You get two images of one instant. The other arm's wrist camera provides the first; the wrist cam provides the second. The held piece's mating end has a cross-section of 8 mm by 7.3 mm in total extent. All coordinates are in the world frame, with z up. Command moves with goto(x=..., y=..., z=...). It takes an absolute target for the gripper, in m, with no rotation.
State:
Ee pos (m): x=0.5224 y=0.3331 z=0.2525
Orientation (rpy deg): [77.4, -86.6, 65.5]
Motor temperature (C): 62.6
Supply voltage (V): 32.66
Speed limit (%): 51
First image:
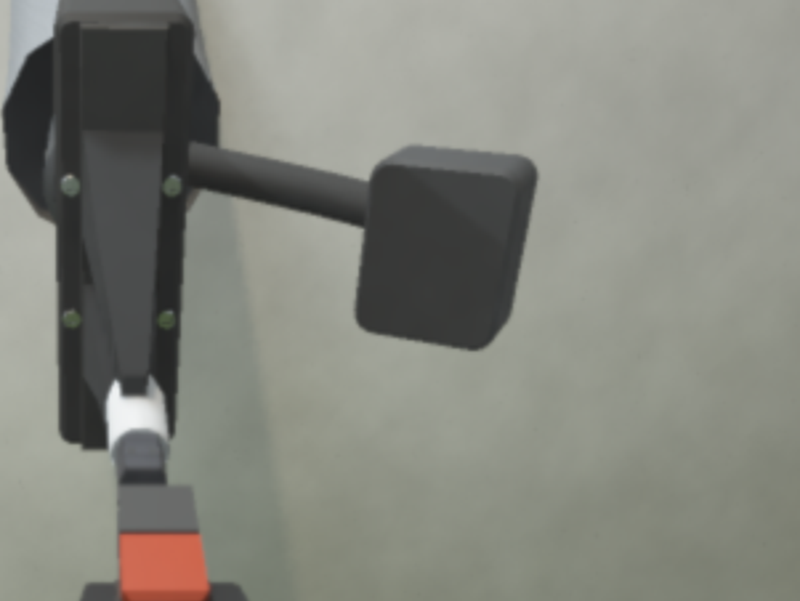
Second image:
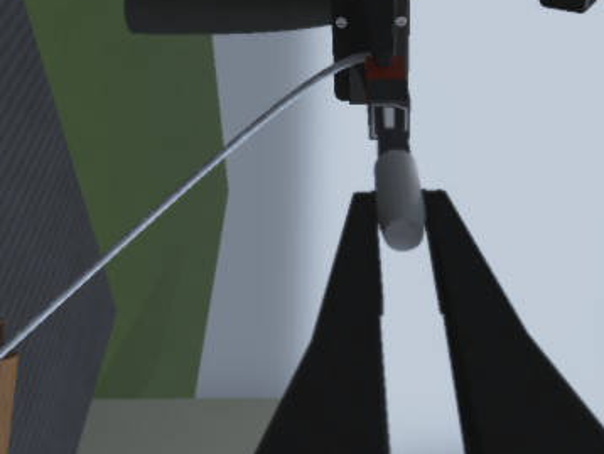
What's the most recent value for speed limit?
51%
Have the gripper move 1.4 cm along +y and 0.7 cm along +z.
goto(x=0.5224, y=0.3471, z=0.2595)
